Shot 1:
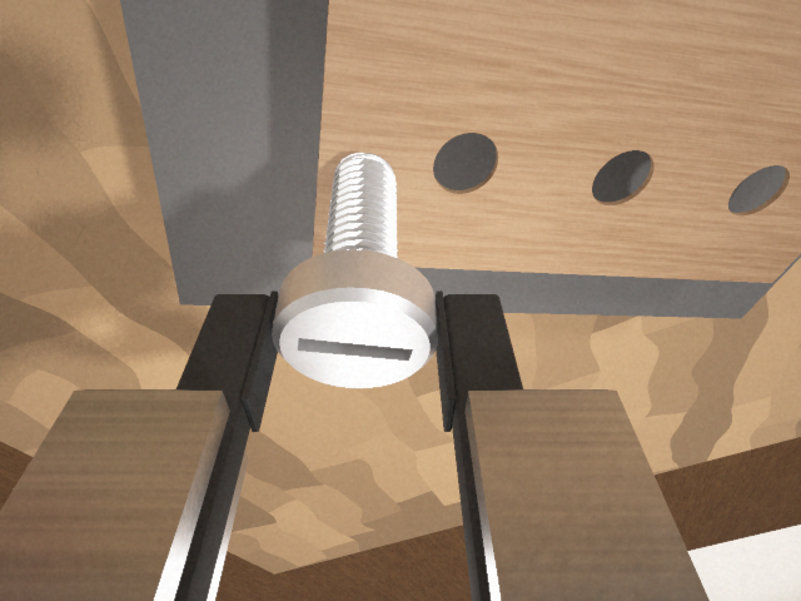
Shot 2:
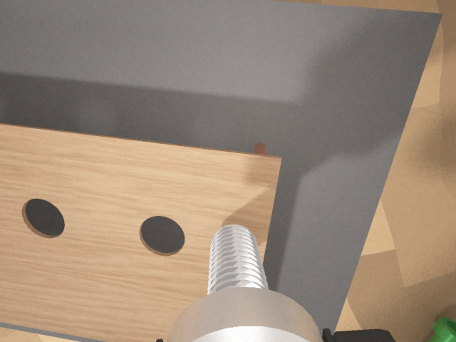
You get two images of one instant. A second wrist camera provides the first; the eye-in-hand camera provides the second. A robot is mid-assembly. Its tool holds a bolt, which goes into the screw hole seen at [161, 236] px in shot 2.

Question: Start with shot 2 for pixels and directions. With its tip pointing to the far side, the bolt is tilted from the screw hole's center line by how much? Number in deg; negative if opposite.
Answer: +8

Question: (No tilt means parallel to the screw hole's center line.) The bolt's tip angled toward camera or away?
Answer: away

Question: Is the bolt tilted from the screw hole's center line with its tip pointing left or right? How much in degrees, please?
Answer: left, 5 degrees

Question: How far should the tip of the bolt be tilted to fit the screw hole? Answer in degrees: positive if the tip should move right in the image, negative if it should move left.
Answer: +5°

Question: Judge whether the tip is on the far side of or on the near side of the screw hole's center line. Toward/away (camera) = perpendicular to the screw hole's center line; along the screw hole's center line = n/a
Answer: near side
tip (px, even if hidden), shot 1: [364, 178]
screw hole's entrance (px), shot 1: [465, 164]
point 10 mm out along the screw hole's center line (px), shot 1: [475, 184]
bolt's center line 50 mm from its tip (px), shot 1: [355, 339]
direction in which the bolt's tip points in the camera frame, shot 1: [0.00, -0.77, 0.64]
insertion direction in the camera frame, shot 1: [-0.13, -0.71, 0.70]
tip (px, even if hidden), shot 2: [233, 243]
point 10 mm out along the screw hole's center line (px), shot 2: [152, 253]
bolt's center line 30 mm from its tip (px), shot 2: [239, 307]
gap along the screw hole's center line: 4.0 mm
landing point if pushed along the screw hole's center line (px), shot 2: [234, 237]
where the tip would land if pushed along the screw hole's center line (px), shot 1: [363, 170]
